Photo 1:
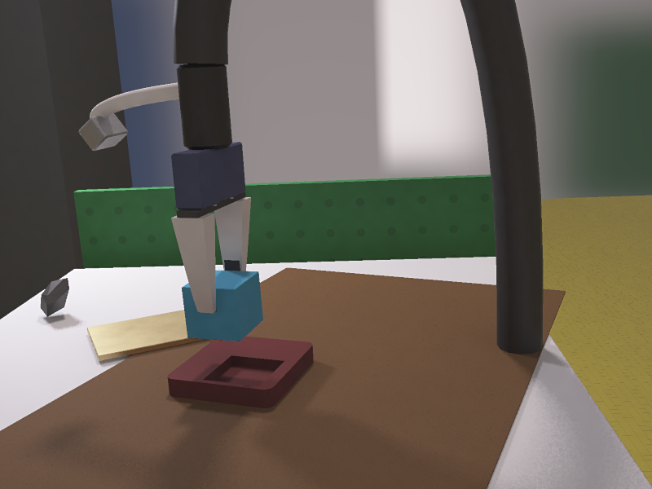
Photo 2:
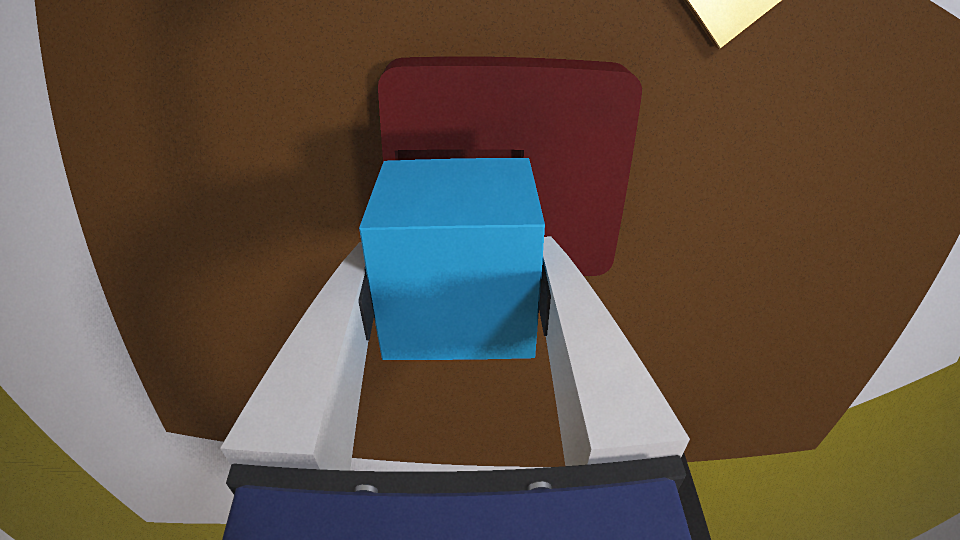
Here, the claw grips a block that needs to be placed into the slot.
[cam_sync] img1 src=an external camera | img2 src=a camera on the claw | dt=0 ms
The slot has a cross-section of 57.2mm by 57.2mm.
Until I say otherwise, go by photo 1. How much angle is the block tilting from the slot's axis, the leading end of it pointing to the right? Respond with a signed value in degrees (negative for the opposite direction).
1.2
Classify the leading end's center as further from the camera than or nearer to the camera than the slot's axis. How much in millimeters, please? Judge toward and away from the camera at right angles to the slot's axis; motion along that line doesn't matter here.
Further, 7.1 mm
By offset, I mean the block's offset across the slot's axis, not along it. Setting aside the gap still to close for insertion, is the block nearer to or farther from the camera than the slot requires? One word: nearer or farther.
farther
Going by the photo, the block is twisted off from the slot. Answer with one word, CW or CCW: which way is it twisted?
CCW
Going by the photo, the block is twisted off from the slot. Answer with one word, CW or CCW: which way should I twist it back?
CW
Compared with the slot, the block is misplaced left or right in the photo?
Left
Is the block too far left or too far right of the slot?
left
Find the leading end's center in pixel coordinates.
[226, 329]
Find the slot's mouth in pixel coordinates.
[244, 370]
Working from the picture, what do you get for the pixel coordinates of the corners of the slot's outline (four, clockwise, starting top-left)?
[202, 379], [231, 355], [284, 360], [259, 386]
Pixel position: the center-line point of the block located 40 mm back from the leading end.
[222, 288]
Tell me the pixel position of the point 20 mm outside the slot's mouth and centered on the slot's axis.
[243, 350]
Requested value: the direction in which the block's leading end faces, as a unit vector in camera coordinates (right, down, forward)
[0.07, 0.96, 0.25]
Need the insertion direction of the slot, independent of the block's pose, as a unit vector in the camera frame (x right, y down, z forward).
[0.05, 0.97, 0.24]
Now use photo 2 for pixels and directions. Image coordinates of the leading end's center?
[458, 220]
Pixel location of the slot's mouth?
[459, 206]
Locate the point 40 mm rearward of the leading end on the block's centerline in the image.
[455, 283]
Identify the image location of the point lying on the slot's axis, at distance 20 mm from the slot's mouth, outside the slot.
[459, 228]
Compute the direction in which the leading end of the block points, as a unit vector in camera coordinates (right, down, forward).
[-0.01, -0.58, 0.82]
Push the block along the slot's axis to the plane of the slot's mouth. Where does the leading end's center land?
[458, 176]
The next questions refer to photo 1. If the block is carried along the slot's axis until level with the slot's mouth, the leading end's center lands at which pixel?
[229, 368]
